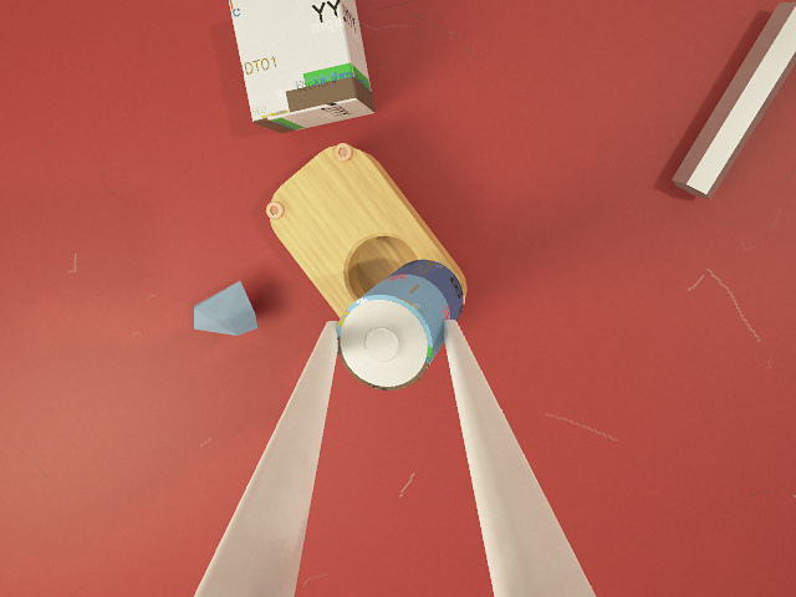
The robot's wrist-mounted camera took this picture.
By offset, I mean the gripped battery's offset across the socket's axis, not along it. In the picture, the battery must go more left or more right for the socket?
More left

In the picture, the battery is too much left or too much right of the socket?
Too much right

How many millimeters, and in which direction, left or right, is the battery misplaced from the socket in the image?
16.0 mm, right

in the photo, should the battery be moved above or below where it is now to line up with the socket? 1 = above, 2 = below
1

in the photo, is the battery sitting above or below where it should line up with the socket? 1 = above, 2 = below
2

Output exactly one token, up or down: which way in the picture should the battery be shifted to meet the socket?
up

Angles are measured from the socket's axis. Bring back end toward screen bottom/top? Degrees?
Toward screen top, 6°

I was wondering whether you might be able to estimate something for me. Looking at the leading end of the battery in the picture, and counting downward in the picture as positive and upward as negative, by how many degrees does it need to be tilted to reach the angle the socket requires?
+6°

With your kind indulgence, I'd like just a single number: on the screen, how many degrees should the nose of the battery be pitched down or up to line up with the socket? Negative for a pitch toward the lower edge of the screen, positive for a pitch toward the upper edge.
-6°

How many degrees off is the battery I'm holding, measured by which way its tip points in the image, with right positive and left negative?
5°

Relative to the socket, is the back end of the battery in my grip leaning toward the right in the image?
No

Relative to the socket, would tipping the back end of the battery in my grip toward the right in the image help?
Yes
